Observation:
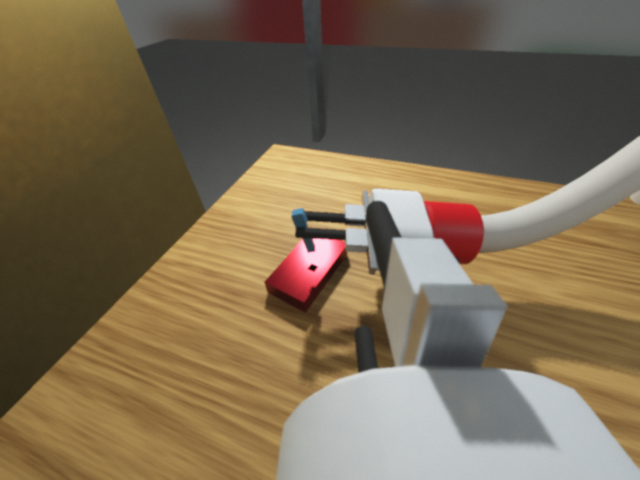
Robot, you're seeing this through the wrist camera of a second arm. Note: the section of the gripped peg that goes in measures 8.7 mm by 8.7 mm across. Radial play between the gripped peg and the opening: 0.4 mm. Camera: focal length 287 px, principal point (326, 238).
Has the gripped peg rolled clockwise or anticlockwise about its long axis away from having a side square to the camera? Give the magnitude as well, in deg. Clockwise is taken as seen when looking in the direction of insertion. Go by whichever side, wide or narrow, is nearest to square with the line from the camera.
Can't tell exactly from this view: probably between 48° clockwise and 6° clockwise. A closer look or another angle would help.

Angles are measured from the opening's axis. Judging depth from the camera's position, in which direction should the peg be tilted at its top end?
Toward the camera's position

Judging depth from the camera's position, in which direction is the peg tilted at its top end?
Away from the camera's position

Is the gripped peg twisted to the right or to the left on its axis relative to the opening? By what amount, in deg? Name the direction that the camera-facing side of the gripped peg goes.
Hard to tell from this view: somewhere between 24° right and 67° right. I'd look again from closer, or from another side.

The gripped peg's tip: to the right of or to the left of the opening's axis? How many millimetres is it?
1 mm right

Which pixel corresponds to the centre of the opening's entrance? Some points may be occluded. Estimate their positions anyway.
(312, 267)

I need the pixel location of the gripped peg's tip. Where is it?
(311, 250)

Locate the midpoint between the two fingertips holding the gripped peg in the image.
(296, 223)

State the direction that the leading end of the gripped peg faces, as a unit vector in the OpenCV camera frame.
[0.25, 0.75, 0.61]

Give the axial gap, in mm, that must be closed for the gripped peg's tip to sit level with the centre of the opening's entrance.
31 mm

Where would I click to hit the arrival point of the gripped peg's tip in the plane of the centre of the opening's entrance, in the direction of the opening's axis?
(313, 267)

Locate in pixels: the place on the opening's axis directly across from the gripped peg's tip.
(310, 250)
